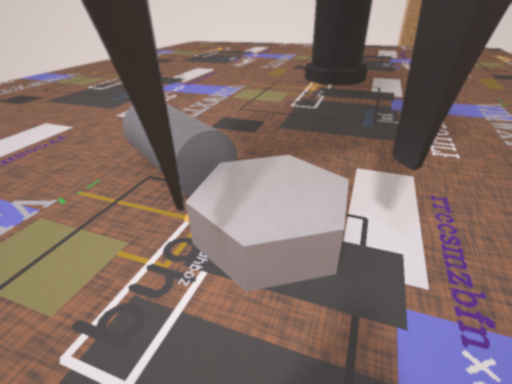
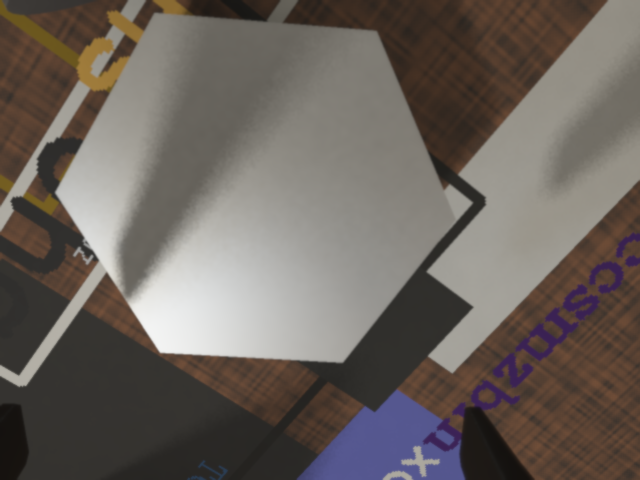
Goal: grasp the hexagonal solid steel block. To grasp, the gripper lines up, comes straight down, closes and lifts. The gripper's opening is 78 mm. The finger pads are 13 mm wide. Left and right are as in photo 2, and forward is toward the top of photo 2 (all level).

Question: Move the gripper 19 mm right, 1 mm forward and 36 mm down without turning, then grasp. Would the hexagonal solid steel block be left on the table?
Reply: Yes.
